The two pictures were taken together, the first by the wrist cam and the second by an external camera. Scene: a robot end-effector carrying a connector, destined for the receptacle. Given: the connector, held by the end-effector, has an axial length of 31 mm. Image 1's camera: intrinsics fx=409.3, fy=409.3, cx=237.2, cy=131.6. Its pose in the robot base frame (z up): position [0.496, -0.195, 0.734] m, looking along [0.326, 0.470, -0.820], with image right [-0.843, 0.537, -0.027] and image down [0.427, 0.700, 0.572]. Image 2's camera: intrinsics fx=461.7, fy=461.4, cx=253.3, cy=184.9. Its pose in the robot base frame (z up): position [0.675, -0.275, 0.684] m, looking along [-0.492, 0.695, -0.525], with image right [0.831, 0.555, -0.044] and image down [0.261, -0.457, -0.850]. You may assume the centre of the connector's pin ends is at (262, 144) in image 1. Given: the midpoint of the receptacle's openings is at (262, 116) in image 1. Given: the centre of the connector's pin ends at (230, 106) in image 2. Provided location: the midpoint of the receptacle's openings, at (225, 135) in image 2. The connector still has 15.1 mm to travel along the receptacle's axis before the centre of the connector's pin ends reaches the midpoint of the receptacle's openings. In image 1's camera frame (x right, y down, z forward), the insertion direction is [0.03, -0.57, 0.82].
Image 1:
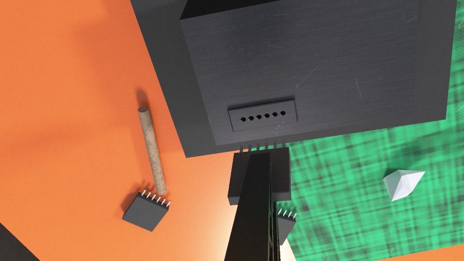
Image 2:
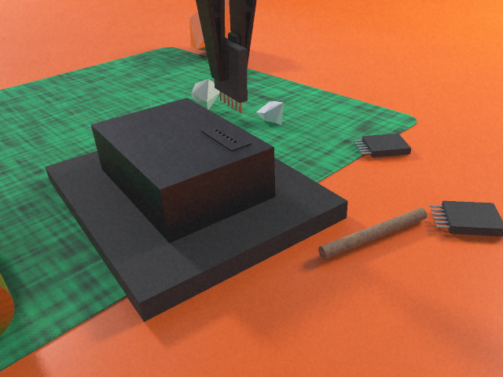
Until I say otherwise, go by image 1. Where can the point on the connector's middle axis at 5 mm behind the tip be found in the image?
(262, 151)
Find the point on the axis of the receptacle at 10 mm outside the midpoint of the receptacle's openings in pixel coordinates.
(263, 129)
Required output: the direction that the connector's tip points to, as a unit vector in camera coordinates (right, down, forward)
[0.09, -0.59, 0.80]
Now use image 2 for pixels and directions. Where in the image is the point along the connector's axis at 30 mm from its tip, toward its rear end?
(229, 45)
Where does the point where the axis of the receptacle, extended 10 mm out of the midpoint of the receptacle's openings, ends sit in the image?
(224, 117)
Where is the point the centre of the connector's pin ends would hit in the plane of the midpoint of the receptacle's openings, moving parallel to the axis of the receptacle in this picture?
(232, 134)
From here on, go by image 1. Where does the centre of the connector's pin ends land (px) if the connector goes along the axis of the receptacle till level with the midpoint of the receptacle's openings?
(261, 123)
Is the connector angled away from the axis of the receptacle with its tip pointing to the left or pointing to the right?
right
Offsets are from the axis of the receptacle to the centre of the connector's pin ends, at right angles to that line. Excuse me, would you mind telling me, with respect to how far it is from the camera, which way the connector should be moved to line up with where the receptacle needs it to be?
Nearer the camera
